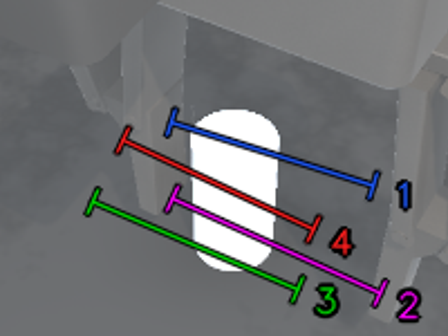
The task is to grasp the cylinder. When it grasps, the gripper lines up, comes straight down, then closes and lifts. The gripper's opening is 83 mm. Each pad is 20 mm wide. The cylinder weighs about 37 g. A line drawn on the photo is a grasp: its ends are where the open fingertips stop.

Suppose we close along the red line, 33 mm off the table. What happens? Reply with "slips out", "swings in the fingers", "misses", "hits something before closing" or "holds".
holds
